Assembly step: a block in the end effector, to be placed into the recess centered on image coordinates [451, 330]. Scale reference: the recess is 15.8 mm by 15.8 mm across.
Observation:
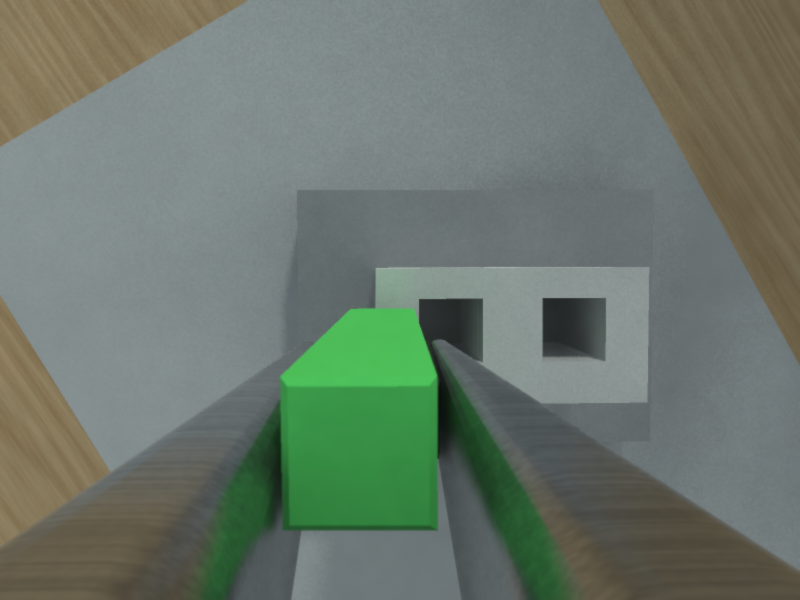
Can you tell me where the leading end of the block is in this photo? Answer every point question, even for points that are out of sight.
x=382, y=339
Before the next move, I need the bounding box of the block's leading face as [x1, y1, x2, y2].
[354, 311, 410, 367]
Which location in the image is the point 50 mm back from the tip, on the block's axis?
x=374, y=378
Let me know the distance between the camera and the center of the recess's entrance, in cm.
15.3 cm
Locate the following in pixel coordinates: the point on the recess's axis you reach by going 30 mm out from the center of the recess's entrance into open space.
x=470, y=346
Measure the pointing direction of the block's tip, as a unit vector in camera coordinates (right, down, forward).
[0.02, -0.05, 1.00]
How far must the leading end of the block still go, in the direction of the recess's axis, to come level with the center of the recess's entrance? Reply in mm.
Hard to tell from nearly end-on: roughly 0 to 12 mm. A look from the side would help.
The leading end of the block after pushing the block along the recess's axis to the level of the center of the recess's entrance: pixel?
x=382, y=337
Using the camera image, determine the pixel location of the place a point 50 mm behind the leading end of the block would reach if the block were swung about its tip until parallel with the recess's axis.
x=387, y=377
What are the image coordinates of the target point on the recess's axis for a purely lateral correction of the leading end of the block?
x=453, y=332
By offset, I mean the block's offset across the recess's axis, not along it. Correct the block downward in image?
No
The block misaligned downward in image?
Yes
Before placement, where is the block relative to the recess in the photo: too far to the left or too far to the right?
It's too far to the left.
